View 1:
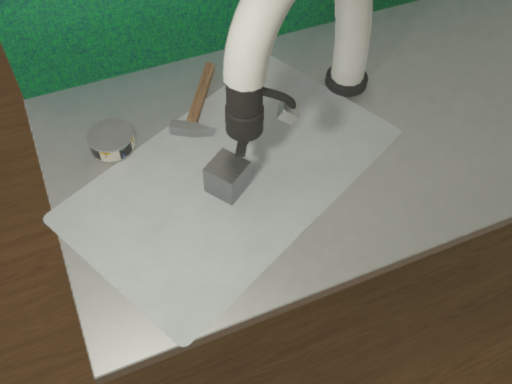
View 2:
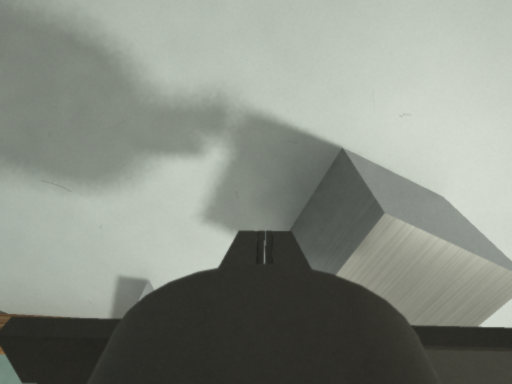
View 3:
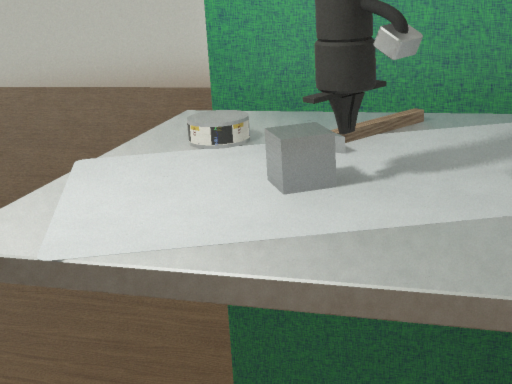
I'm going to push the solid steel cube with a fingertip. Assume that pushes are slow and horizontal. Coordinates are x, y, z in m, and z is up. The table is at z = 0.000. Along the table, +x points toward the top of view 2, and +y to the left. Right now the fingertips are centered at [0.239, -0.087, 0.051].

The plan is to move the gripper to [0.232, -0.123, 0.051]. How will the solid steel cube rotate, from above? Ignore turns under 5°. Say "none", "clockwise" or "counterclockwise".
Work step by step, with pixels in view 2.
The push goes from [265, 236] to [362, 253].
In view 2, it goes mostly right.
The center of mass is at [377, 255]. Projected to the push's height, it's at [393, 288].
The push's line passes above the center of mass.
Pushing right, above the center of mass, turns it clockwise.
Answer: clockwise

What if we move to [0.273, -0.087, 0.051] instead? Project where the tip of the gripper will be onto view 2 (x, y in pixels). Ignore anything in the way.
[266, 149]

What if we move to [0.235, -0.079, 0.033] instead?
[244, 219]

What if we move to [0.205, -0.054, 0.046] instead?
[187, 293]

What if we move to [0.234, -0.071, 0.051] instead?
[221, 247]

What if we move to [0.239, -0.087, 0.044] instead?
[265, 226]

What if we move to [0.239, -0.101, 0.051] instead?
[304, 238]

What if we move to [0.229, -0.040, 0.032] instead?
[156, 227]
